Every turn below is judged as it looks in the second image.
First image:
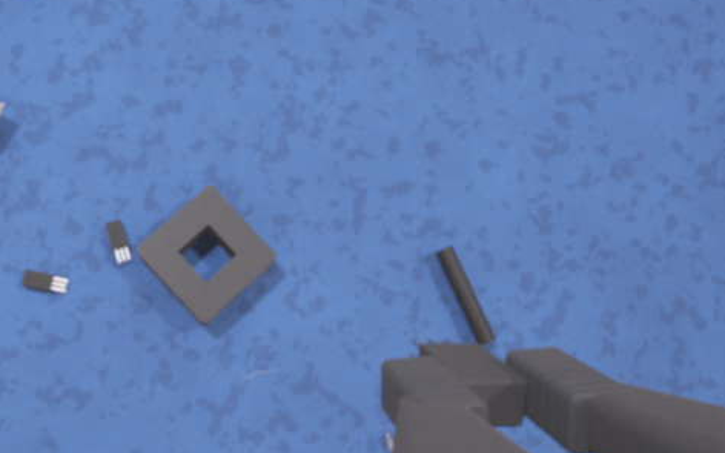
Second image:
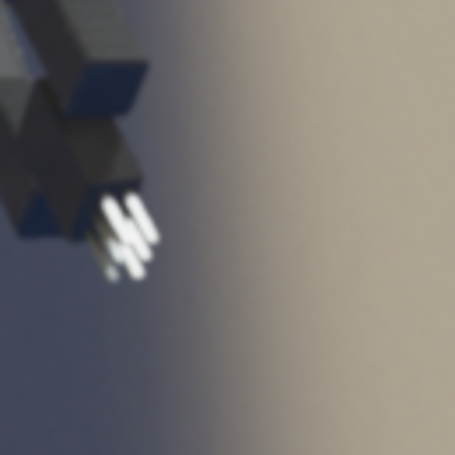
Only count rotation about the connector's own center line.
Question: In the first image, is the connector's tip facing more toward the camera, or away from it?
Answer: Away
